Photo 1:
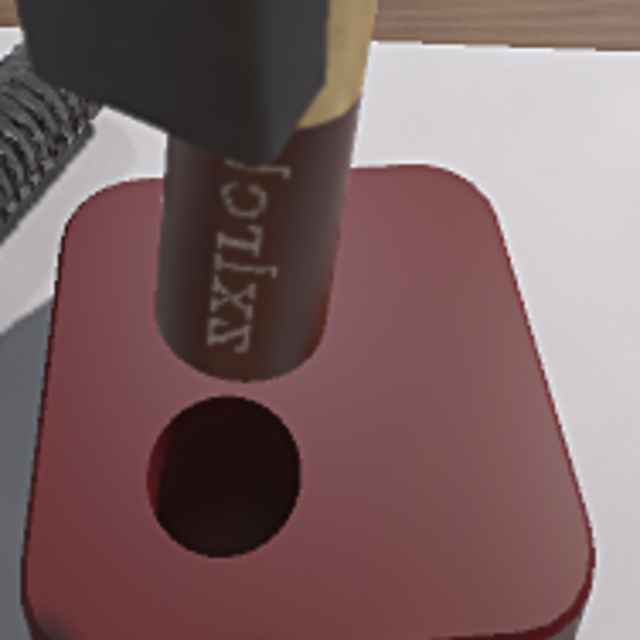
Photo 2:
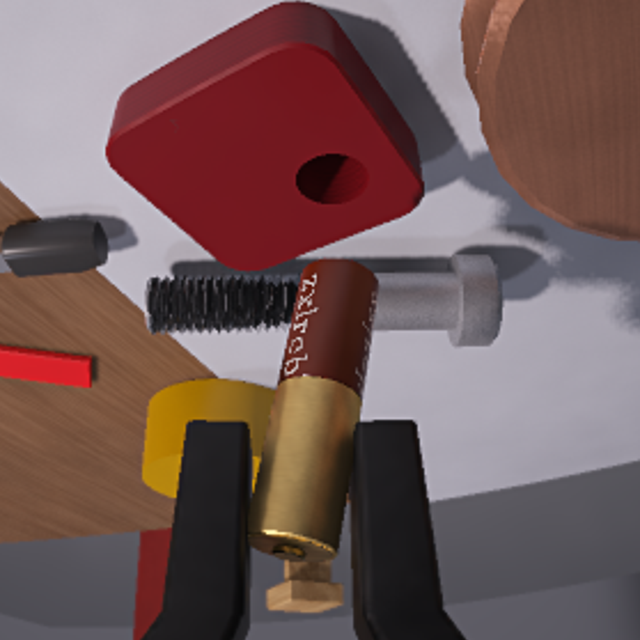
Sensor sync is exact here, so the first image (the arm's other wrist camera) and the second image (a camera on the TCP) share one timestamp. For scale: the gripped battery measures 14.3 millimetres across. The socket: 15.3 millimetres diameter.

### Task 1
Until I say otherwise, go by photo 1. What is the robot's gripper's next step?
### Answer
Tilt the gripped battery's rear end 6° left and 9° closer to the camera, pivoting on its tip. Move the gripped battery 2.0 mm left and 1.6 mm farther from the camera. Then push it straight in.
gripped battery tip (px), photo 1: (240, 311)
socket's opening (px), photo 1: (224, 471)
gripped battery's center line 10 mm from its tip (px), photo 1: (251, 217)
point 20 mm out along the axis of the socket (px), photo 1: (218, 350)
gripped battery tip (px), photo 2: (340, 281)
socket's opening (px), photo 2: (332, 180)
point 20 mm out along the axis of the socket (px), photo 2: (336, 255)
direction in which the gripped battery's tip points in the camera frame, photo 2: [0.18, -0.82, 0.55]
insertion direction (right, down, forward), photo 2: [0.00, -0.84, 0.55]
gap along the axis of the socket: 27.9 mm
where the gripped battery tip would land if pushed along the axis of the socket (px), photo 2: (334, 171)
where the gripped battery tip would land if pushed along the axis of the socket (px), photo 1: (245, 487)
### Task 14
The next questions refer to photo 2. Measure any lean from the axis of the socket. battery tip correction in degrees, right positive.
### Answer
-10
